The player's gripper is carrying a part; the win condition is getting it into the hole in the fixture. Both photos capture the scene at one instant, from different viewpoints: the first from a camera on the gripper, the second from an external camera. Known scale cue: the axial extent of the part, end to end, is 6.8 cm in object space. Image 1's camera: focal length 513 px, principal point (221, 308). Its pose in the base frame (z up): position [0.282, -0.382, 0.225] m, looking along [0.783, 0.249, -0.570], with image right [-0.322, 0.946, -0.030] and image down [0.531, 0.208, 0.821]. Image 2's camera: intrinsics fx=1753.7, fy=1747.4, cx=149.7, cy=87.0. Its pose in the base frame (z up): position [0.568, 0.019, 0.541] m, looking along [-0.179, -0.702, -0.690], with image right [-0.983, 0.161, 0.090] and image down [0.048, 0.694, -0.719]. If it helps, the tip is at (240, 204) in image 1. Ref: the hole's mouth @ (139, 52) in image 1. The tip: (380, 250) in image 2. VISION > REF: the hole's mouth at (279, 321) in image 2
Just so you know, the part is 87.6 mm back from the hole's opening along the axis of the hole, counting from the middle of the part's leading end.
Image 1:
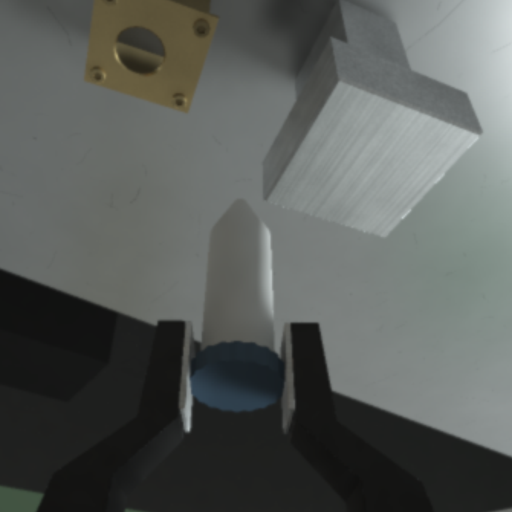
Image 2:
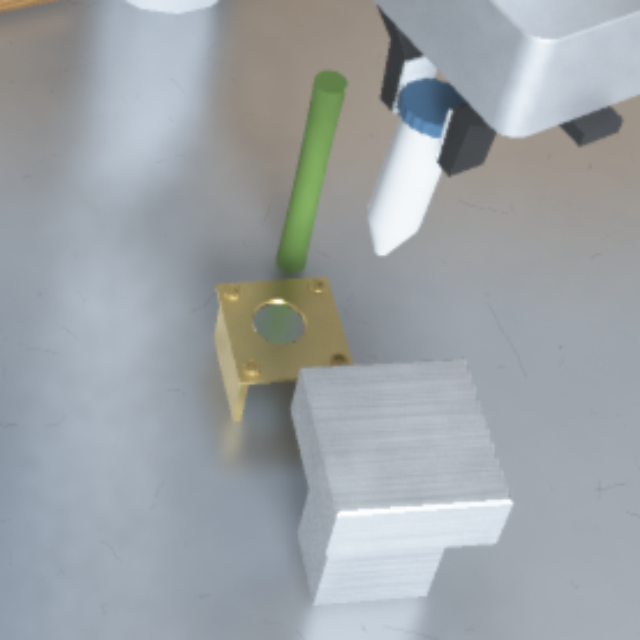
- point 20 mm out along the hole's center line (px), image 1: (133, 79)
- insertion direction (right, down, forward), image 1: [0.03, -0.82, 0.57]
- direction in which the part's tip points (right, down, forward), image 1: [0.04, -0.76, 0.65]
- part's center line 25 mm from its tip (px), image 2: (400, 198)
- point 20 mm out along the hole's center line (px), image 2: (286, 288)
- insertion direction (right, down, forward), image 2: [-0.09, 0.72, 0.69]
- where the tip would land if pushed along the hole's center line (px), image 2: (337, 405)
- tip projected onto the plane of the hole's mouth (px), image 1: (242, 55)
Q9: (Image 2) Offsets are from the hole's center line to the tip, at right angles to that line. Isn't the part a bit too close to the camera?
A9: Yes
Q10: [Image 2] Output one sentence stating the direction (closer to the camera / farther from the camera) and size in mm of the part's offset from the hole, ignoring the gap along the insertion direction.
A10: The part is 31.5 mm closer to the camera.
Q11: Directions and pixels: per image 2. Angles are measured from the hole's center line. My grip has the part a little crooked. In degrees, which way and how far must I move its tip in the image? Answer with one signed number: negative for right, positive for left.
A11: -3.8°
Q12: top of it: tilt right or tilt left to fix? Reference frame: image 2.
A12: left
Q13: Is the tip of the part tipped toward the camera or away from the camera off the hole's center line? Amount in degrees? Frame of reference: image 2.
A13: toward, 4.0 degrees
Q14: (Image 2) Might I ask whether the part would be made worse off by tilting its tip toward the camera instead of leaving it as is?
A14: Yes
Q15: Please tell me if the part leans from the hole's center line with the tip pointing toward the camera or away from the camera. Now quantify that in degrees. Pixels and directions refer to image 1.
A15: away, 5.4 degrees
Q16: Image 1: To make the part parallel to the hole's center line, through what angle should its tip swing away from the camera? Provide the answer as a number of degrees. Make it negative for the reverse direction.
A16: -5.4
